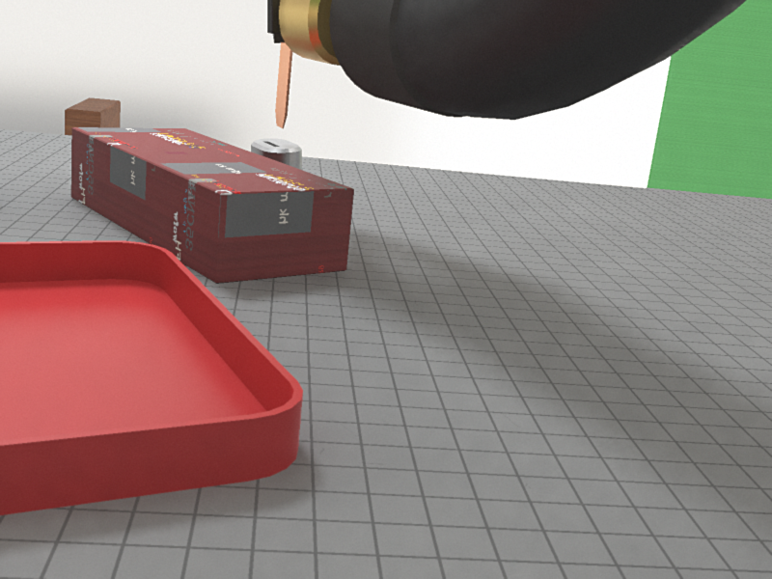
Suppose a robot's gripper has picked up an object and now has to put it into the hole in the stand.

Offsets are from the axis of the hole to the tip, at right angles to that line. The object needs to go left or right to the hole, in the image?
Left
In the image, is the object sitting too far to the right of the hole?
Yes
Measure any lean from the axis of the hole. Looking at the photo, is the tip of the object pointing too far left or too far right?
It's pointing too far left.
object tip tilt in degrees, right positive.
-5
